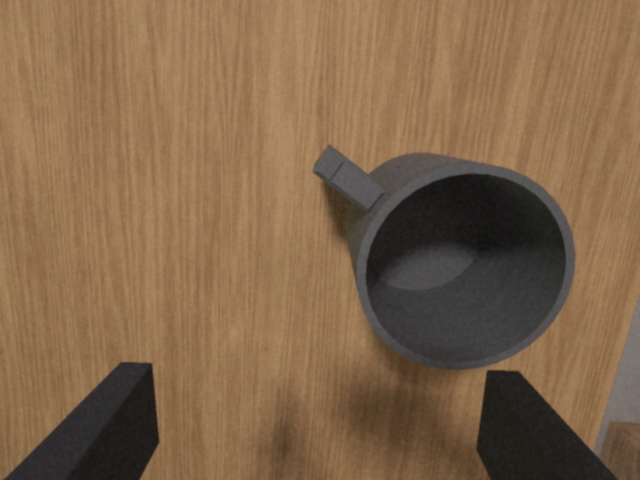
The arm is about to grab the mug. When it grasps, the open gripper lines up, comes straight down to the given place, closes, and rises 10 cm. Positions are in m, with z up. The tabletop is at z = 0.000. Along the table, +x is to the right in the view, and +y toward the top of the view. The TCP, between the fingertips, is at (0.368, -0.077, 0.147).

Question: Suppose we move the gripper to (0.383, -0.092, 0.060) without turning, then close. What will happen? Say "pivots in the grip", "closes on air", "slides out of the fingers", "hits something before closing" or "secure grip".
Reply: hits something before closing

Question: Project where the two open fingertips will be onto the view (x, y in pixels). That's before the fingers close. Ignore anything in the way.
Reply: (267, 310) and (438, 314)

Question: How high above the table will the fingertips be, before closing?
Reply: 0.060 m

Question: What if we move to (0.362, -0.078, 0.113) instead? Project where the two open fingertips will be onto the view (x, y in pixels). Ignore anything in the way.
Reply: (180, 337) and (422, 343)

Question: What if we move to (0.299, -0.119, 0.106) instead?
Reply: (21, 431) and (235, 436)

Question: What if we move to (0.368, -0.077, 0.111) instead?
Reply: (200, 332) and (439, 338)
